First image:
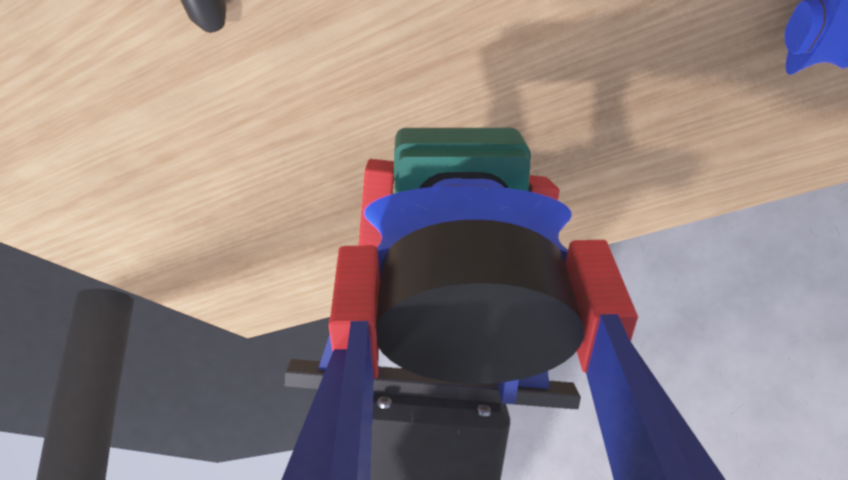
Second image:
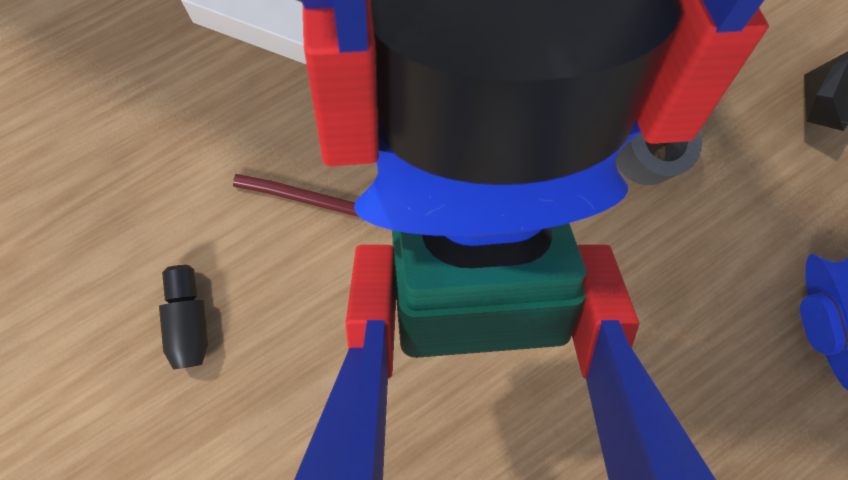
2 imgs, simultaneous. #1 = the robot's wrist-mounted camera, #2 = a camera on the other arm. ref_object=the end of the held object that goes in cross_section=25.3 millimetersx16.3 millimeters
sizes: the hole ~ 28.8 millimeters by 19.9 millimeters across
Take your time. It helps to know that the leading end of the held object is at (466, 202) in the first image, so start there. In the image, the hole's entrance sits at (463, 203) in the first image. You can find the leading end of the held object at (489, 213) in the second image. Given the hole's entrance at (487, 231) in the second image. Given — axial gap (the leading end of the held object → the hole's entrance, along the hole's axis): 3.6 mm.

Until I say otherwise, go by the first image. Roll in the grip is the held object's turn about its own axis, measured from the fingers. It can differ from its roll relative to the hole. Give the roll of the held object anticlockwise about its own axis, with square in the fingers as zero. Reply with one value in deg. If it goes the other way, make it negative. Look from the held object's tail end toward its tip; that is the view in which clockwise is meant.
-1
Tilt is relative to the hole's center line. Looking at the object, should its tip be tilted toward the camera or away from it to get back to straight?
away
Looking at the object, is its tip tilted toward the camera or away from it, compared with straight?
toward
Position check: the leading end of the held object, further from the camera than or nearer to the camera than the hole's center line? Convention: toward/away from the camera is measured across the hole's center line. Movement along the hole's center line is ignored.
Nearer
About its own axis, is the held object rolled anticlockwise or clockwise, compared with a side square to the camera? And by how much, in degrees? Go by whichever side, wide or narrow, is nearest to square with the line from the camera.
7 deg clockwise
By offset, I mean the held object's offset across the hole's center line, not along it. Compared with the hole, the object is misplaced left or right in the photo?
Right
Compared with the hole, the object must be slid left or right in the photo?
Left
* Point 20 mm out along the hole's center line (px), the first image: (469, 233)
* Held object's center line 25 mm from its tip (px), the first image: (471, 255)
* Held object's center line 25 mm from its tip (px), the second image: (502, 136)
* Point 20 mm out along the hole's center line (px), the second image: (496, 163)
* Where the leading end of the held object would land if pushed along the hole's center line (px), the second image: (488, 224)
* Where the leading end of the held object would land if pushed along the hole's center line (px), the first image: (465, 197)
